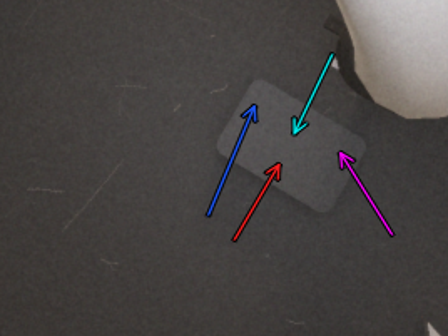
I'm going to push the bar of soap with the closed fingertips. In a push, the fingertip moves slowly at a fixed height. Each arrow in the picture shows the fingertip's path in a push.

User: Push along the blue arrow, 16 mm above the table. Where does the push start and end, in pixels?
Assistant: From (208, 215) to (254, 106)

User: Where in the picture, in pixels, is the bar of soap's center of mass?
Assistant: (290, 145)

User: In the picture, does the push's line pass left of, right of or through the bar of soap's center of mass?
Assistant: Left of it

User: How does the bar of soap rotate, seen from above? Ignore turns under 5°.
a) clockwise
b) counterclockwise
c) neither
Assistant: a
